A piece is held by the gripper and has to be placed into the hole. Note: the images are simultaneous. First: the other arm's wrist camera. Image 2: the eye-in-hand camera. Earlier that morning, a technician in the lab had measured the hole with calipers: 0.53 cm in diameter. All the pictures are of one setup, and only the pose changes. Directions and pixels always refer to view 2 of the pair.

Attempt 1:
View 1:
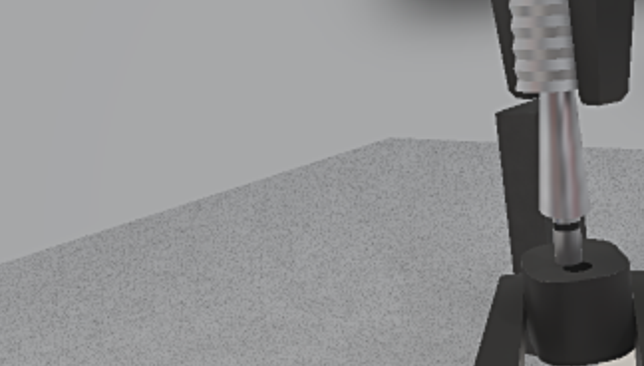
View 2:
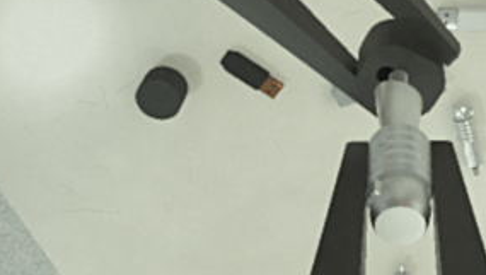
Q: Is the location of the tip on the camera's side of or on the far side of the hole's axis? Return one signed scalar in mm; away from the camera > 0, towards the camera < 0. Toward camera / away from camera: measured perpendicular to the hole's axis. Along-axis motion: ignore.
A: +0.7
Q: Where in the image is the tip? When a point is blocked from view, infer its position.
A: (398, 77)

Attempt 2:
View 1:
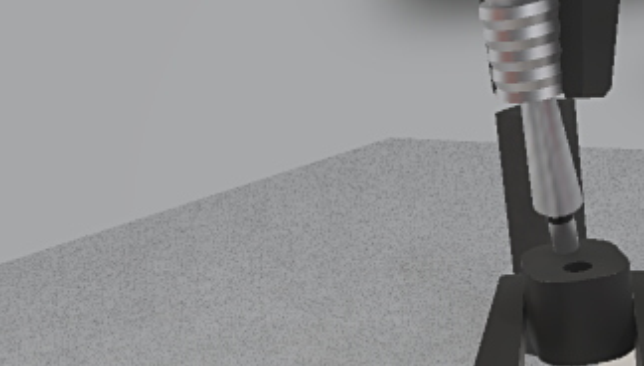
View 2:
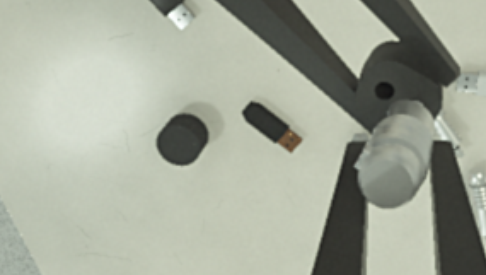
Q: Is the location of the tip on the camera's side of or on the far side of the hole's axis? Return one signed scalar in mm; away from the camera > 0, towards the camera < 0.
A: +4.0
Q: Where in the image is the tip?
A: (415, 109)

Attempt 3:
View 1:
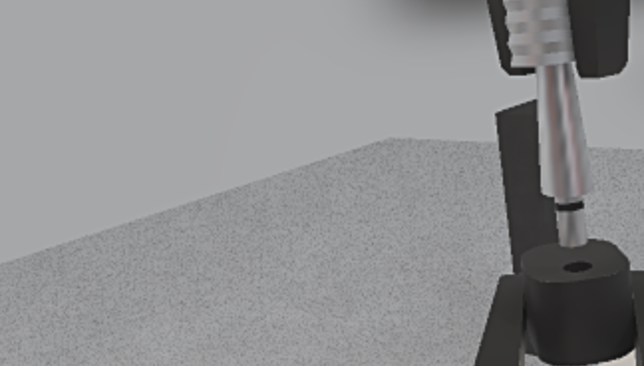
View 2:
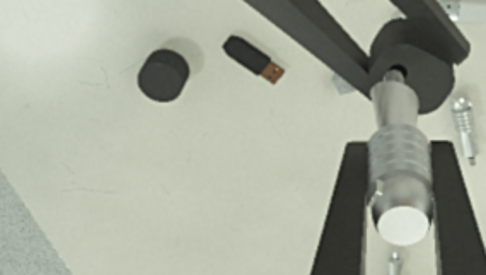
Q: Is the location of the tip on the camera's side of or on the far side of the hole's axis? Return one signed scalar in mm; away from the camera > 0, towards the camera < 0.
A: -1.3
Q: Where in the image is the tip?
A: (393, 78)
